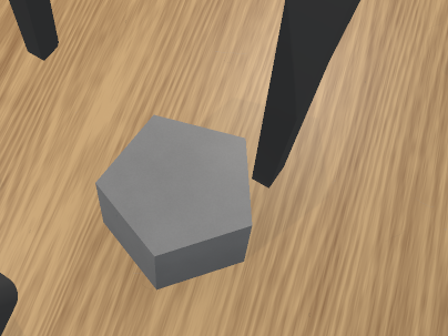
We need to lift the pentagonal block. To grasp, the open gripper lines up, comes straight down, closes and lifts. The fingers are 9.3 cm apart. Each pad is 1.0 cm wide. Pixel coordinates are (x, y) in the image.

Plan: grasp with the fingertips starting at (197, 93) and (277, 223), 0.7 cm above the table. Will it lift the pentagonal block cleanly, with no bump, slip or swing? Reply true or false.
false
